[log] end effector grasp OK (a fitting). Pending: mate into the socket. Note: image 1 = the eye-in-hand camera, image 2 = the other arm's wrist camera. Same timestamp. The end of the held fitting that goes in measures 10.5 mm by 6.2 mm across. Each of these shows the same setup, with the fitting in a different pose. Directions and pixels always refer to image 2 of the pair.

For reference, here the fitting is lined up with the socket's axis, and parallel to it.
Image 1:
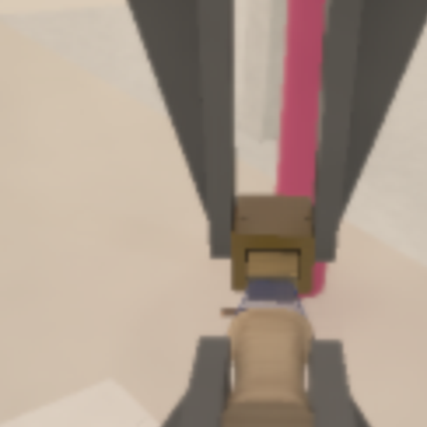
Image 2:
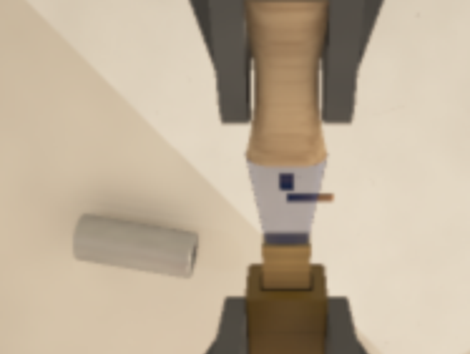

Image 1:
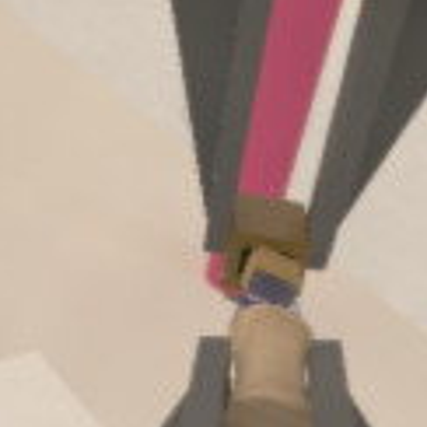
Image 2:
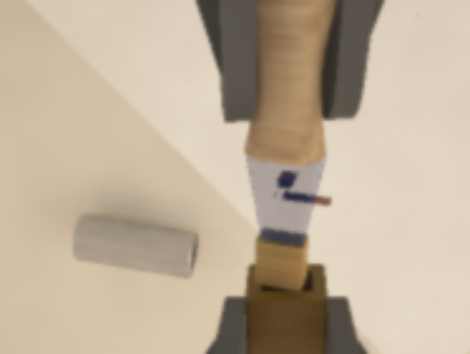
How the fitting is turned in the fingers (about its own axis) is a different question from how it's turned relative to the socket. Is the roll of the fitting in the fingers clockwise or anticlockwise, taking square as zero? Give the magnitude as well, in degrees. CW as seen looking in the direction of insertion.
25° clockwise
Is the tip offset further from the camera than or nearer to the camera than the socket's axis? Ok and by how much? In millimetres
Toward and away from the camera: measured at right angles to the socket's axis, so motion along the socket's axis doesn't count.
1.2 mm nearer
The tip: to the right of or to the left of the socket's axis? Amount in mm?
1.3 mm left
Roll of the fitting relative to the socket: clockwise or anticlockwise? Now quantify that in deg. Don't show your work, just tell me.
15° clockwise
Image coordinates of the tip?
(280, 279)
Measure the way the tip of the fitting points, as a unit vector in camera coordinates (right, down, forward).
[-0.04, 0.82, 0.57]

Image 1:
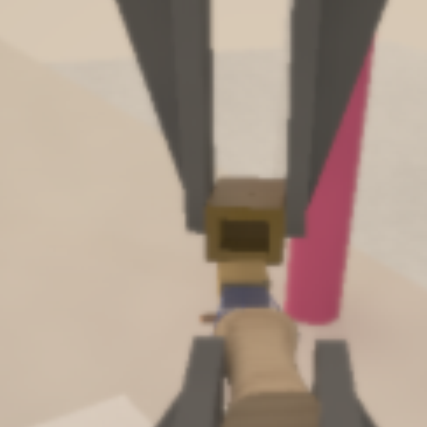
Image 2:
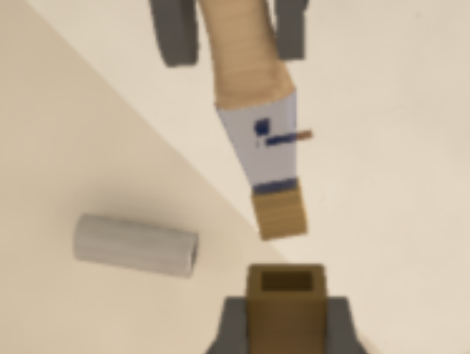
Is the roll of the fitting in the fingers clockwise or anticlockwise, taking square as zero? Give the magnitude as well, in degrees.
0°
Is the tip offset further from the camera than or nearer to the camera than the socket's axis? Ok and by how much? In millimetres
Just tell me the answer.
4.9 mm further
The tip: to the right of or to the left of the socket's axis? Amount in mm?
0.3 mm left
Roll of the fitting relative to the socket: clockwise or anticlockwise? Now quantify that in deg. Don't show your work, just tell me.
0°
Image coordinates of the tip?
(285, 231)
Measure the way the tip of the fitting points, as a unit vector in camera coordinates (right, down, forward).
[0.19, 0.81, 0.56]

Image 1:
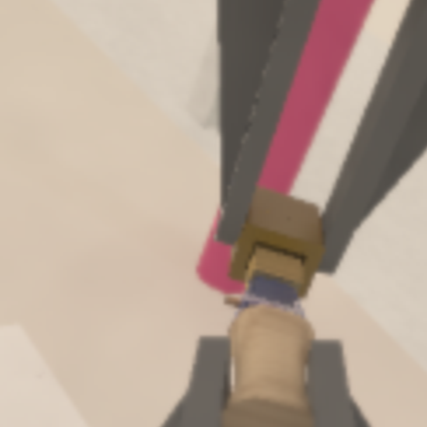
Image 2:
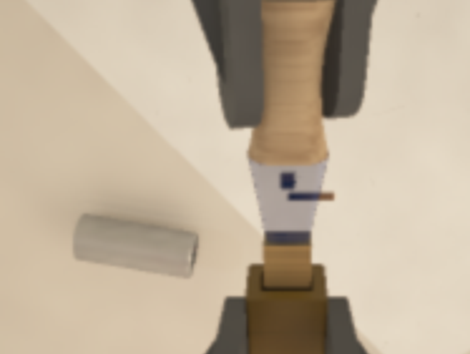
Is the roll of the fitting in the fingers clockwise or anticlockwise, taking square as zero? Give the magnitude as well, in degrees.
17° clockwise
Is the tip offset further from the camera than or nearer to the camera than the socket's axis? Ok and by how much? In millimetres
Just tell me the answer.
0.5 mm further
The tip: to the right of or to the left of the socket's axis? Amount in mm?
0.2 mm right
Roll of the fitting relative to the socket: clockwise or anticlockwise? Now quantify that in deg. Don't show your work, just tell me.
0°
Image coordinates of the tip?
(287, 279)
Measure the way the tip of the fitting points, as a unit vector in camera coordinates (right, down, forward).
[0.00, 0.82, 0.57]

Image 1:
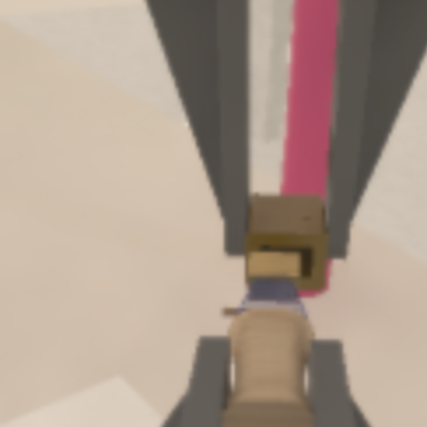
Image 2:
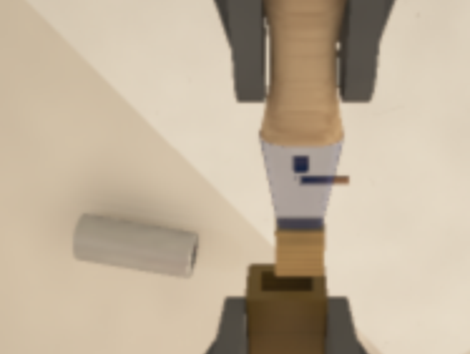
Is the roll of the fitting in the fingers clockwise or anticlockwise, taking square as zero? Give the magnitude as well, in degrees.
0°
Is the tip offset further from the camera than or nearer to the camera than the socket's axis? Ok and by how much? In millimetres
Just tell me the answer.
1.5 mm nearer
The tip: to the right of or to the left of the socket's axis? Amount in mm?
2.8 mm right
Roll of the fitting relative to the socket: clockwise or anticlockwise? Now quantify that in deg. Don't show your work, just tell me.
0°
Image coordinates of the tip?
(299, 267)
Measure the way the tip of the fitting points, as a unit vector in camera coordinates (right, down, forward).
[0.00, 0.82, 0.57]

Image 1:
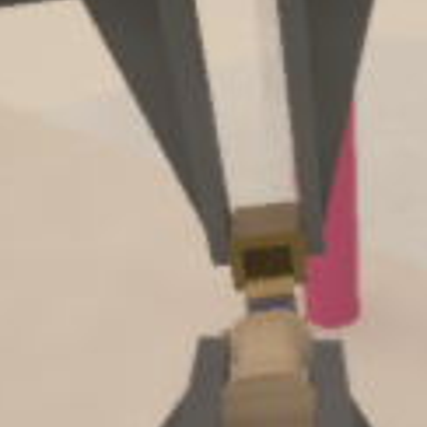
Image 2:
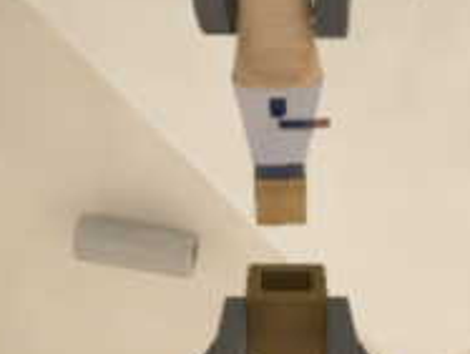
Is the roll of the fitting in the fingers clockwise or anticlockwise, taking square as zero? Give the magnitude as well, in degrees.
11° anticlockwise
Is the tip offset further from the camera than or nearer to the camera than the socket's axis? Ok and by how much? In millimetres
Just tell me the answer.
1.1 mm further
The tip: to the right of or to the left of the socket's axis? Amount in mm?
1.2 mm left
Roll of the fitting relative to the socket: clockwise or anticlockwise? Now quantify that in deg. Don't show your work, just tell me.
2° anticlockwise
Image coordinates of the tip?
(280, 217)
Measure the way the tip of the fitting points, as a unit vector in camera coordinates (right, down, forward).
[0.01, 0.75, 0.66]
